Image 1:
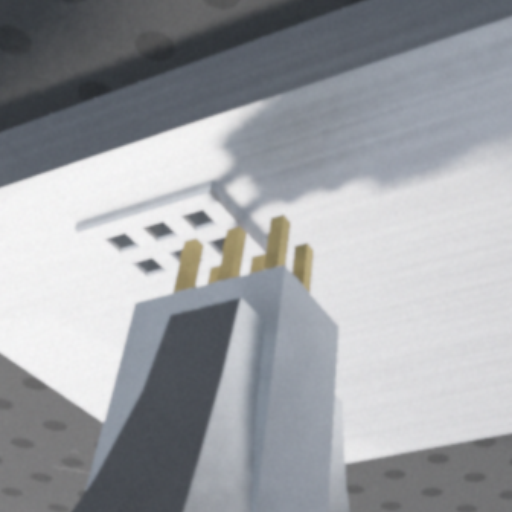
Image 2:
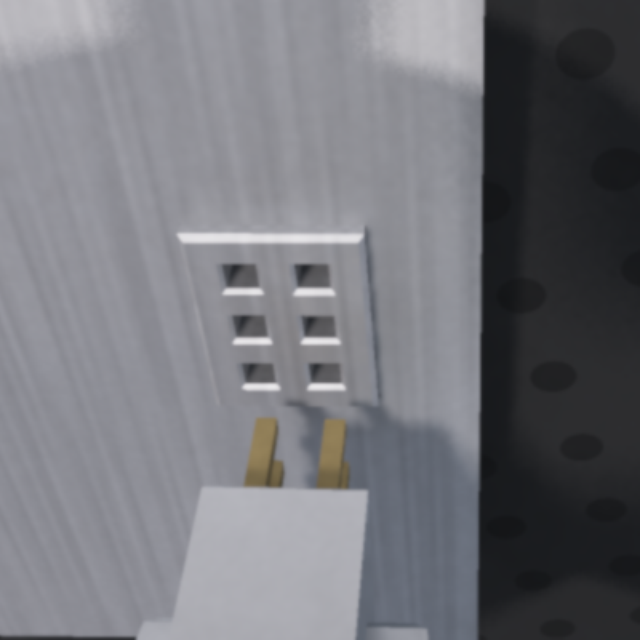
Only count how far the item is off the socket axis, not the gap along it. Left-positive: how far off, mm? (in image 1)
-7.9 mm
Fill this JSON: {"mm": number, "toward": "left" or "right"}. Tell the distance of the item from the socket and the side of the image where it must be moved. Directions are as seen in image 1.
{"mm": 7.9, "toward": "left"}
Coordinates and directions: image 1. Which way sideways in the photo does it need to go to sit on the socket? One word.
left
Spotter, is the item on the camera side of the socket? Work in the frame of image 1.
Yes
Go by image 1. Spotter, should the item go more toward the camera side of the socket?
No
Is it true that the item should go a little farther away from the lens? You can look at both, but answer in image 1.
Yes
